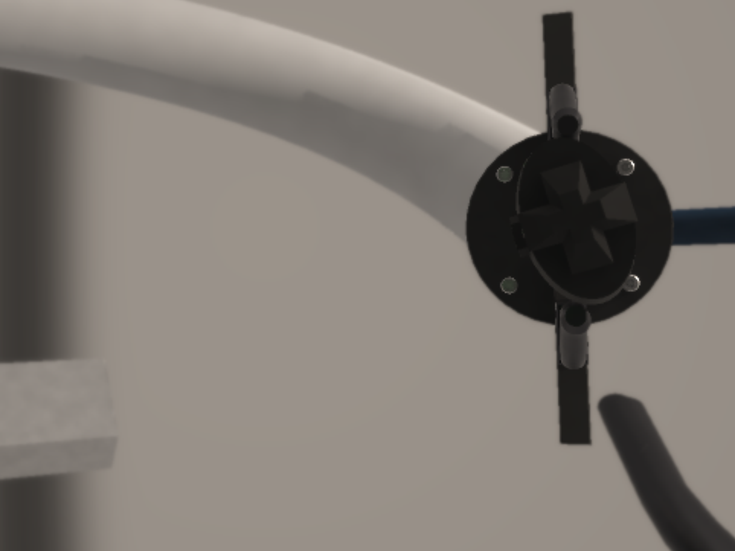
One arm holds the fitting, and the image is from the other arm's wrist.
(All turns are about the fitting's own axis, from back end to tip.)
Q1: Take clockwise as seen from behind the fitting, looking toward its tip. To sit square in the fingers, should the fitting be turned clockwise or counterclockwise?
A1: counterclockwise

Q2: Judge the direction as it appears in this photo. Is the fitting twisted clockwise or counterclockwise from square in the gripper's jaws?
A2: counterclockwise

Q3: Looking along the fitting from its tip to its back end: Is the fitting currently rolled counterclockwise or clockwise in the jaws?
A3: counterclockwise

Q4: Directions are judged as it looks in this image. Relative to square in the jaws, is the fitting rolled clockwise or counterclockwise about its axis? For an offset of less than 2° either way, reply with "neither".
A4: counterclockwise
